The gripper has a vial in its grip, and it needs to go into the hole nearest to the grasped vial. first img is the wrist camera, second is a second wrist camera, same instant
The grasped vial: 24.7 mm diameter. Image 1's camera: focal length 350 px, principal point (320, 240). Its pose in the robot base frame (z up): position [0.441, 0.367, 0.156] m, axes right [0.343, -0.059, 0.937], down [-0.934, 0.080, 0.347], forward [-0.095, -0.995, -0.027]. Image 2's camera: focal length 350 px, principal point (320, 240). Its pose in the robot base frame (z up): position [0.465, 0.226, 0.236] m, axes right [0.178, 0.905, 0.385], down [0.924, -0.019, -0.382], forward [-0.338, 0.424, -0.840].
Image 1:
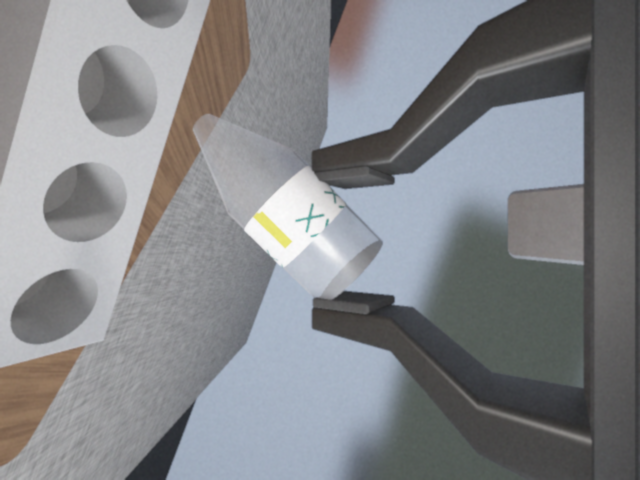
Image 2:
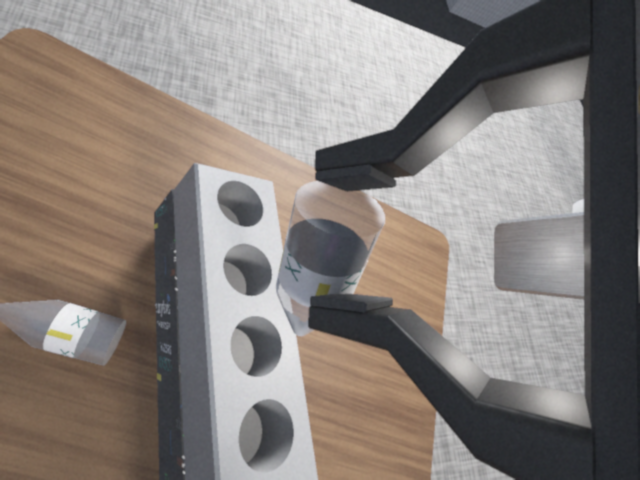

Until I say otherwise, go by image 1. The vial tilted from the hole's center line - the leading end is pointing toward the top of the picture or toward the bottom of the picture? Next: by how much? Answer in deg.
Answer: Up, 27 deg
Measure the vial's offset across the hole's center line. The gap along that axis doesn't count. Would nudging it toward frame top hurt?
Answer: No
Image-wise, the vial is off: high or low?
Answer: Low
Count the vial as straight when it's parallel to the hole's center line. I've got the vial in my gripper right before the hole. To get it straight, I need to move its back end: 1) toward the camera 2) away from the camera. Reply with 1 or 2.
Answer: 1
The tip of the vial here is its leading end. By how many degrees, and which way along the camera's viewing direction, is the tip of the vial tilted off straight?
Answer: 17° toward the camera
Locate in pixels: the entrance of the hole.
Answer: (121, 93)
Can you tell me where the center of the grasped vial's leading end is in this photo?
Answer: (201, 122)
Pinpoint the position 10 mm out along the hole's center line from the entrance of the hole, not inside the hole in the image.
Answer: (146, 101)
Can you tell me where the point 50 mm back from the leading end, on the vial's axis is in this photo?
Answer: (333, 254)
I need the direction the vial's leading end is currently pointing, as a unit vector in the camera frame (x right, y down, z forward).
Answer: [-0.70, -0.71, -0.07]
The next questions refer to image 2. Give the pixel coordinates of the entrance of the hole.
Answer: (257, 345)
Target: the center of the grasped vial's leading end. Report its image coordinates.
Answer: (300, 328)
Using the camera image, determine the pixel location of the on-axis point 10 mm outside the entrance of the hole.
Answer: (270, 341)
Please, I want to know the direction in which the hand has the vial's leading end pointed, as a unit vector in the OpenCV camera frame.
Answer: [-0.22, 0.74, 0.64]
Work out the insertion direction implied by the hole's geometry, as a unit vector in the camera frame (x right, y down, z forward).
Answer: [-0.64, 0.37, 0.68]
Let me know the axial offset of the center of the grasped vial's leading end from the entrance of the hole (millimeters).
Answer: 31 mm
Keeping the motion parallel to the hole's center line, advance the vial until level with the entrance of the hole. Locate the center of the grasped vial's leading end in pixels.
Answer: (257, 343)
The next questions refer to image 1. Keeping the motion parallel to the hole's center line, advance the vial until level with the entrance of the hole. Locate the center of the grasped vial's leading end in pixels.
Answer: (121, 96)
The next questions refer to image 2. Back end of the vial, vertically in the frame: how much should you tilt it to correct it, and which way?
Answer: 28°, down
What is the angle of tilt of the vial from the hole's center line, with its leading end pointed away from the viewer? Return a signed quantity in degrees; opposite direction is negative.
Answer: 16
